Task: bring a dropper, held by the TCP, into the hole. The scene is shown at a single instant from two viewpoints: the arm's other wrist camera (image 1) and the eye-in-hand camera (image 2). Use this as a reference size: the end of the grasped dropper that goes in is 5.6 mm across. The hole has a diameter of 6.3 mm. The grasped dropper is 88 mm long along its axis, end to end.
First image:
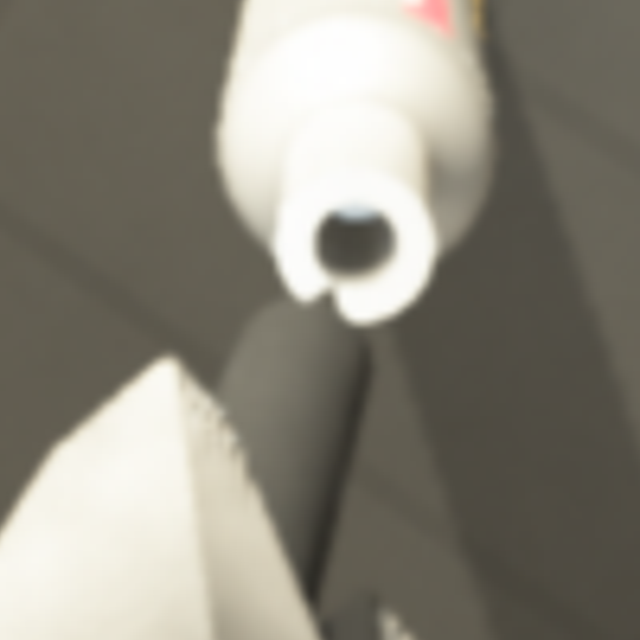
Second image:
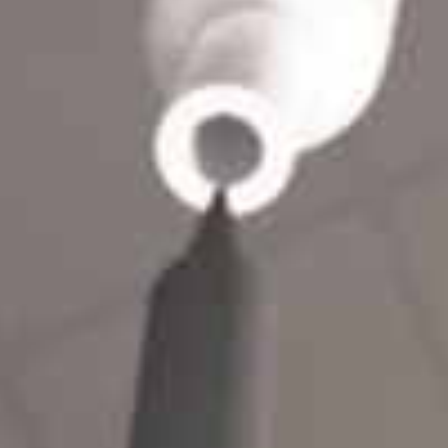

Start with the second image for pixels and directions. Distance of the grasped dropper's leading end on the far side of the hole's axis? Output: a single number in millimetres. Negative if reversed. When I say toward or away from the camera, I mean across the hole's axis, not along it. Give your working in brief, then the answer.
The second image: tip at [220, 193], hole at [224, 150]
The first image: tip at [329, 292], hole at [355, 244]
Let g be the gap along the axis, d the offset away from the second image's camera, and s the offset to the right in the second image
s ≈ 0.7 mm
In the second image it looks 3.0 mm out along the axis: 0.39 g + 0.92 d = 3.0
In the first image it looks 3.1 mm out along the axis: 0.28 g - 0.35 d - 0.89 s = 3.1
Solving: g = 11.4 mm, d = -1.6 mm
Answer: -1.6
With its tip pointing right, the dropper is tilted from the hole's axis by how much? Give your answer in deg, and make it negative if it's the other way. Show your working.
Tip at [220, 193]
30 mm back along its center line: [203, 390]
If it were straight, that would be at [153, 389]
The difference has a component of 47.6 px right
At about 16.66 px/mm, that's 47.6 / 16.66 = 2.9 mm
Its back end leans asin(2.9 / 30) = 6° that way, so its tip points left
Answer: -6
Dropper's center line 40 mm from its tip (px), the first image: [267, 474]
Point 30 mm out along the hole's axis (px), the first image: [351, 396]
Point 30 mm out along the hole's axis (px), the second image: [163, 323]
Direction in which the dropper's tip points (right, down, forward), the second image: [-0.08, -0.24, 0.97]
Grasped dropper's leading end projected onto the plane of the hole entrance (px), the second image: [239, 136]
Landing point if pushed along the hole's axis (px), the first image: [331, 242]
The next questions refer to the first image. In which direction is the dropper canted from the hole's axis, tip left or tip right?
Right
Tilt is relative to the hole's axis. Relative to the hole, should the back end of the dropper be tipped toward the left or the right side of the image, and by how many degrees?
Toward the right side, 4 degrees
